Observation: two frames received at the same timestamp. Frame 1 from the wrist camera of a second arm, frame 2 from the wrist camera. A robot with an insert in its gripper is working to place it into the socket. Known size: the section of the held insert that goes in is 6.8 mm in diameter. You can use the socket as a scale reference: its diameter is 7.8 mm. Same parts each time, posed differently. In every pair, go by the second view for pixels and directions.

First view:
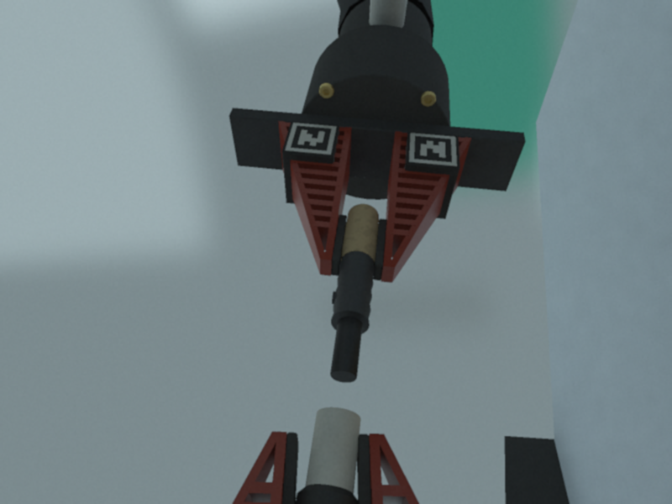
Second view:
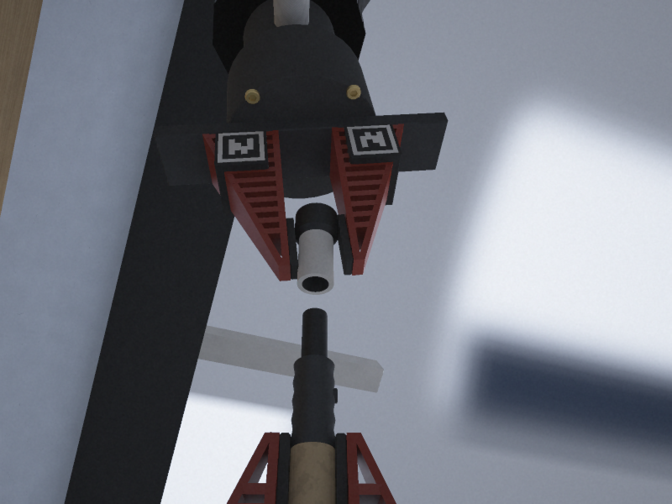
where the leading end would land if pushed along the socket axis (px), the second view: (315, 284)

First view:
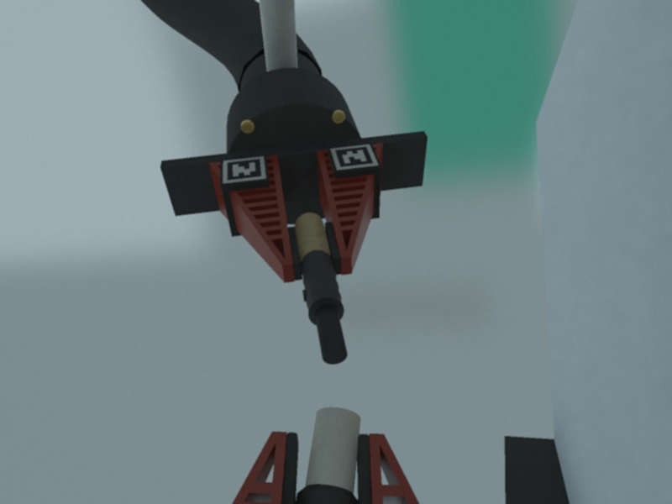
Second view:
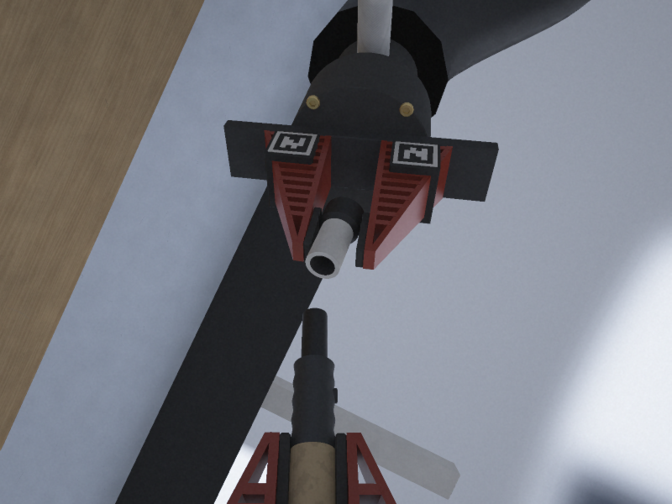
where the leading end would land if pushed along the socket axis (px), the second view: (331, 273)

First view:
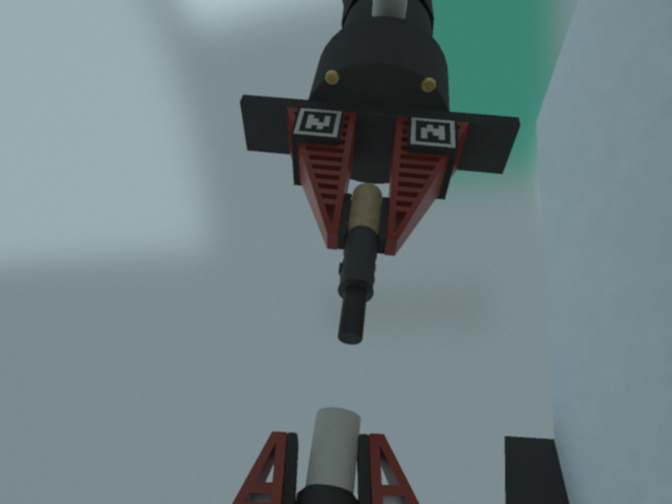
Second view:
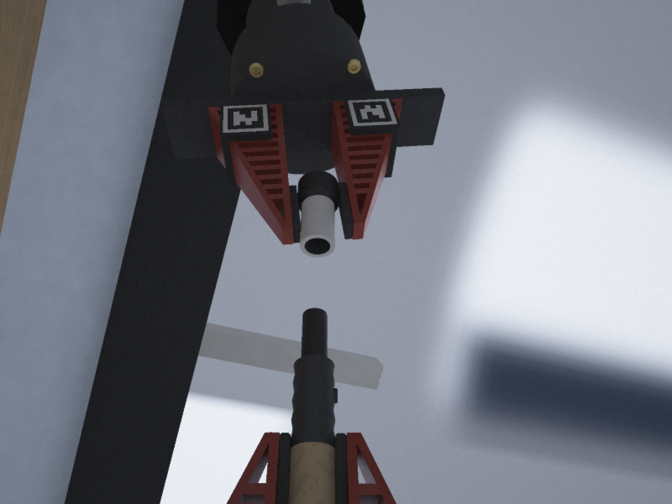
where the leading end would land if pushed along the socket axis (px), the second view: (315, 251)

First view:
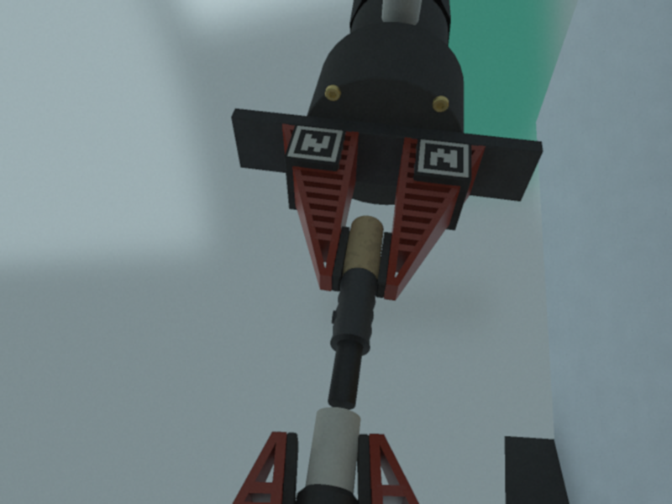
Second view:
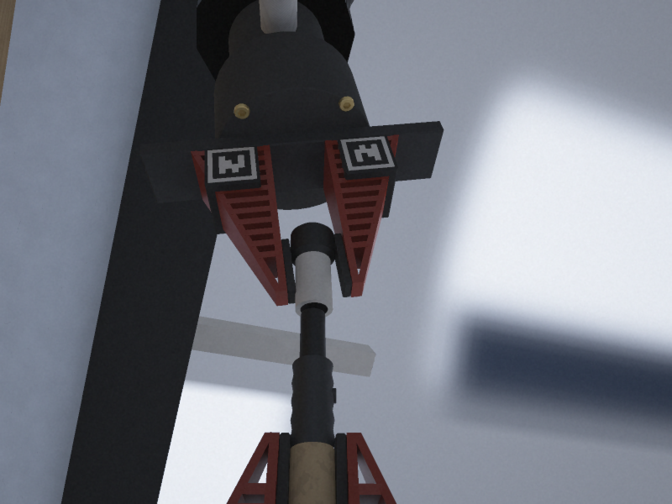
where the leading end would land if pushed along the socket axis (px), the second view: (312, 307)
